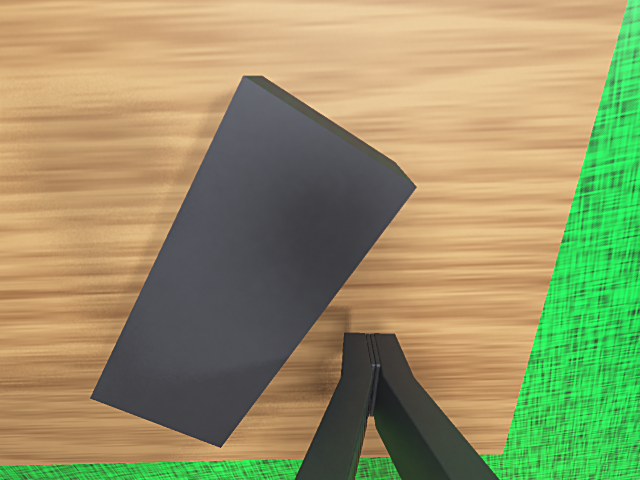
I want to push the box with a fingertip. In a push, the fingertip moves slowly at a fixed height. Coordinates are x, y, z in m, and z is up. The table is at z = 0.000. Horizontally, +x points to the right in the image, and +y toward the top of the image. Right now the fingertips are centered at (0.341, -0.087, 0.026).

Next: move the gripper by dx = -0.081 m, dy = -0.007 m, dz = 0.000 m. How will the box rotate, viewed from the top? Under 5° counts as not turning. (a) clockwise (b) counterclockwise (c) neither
a

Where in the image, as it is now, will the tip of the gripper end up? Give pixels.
(149, 373)

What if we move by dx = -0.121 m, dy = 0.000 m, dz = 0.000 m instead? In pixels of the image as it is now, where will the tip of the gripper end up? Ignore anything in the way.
(37, 358)
